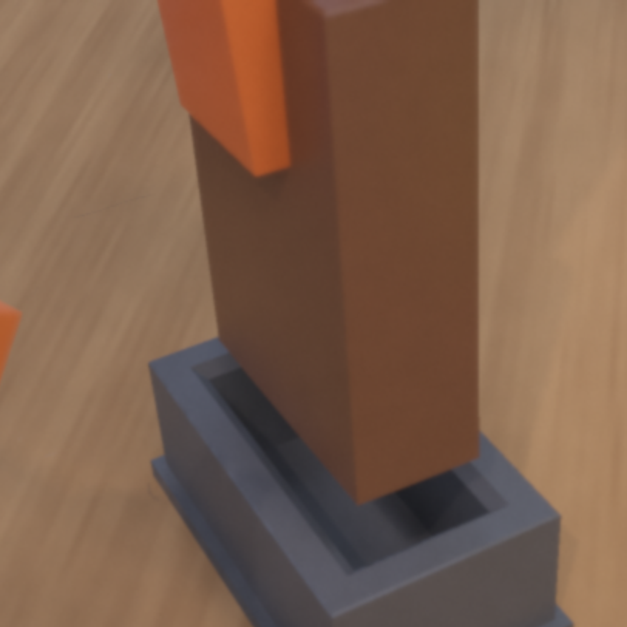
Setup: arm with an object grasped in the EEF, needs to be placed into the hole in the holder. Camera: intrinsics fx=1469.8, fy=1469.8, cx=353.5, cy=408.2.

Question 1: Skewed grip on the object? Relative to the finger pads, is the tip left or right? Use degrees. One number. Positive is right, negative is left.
0

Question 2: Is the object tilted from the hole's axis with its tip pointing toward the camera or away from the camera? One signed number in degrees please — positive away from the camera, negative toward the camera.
-4

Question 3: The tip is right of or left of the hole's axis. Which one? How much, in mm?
Right, 0.5 mm

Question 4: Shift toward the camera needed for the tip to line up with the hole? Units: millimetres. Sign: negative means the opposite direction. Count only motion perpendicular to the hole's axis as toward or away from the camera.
-2.1

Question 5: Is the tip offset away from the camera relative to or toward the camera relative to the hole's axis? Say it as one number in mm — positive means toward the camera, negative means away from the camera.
2.1

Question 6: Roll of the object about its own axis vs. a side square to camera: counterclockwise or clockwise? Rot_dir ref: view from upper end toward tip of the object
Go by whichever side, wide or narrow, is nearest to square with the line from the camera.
Counterclockwise
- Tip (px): x=341, y=397
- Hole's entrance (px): x=340, y=431
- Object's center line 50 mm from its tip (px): x=317, y=71
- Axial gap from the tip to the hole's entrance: 8.3 mm
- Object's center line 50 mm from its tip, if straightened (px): x=318, y=82
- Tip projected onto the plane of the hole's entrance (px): x=344, y=440
